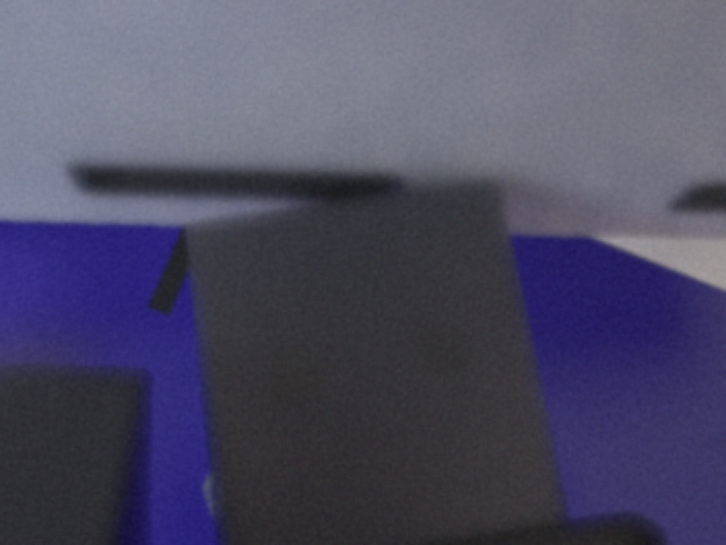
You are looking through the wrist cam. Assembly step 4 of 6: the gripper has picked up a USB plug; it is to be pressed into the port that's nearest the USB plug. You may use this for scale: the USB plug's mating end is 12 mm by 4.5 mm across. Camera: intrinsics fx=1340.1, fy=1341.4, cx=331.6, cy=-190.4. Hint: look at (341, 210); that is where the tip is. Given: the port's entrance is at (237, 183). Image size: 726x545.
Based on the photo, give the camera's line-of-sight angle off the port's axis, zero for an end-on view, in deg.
78°
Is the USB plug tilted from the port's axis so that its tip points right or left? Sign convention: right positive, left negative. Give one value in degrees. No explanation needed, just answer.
-10
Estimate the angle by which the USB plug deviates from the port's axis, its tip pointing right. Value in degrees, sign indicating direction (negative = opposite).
-10
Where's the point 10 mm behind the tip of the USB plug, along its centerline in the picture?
(384, 492)
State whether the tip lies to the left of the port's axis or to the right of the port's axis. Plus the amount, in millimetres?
Right, 4.2 mm
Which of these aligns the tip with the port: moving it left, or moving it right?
Left
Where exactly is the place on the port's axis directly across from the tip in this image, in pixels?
(235, 213)
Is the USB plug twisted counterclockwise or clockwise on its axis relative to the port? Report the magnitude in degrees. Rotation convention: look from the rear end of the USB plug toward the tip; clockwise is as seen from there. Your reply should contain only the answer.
0°
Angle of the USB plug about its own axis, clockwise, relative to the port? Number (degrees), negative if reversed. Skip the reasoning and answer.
0
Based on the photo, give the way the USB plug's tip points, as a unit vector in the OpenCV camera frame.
[-0.15, -0.88, 0.45]
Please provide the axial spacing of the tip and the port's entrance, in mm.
1.2 mm
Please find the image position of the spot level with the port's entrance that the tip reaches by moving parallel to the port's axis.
(342, 179)
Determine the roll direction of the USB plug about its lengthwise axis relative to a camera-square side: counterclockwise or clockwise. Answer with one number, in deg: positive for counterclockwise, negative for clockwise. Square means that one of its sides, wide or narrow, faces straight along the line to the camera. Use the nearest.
-3
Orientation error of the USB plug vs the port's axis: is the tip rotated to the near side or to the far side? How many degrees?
0°
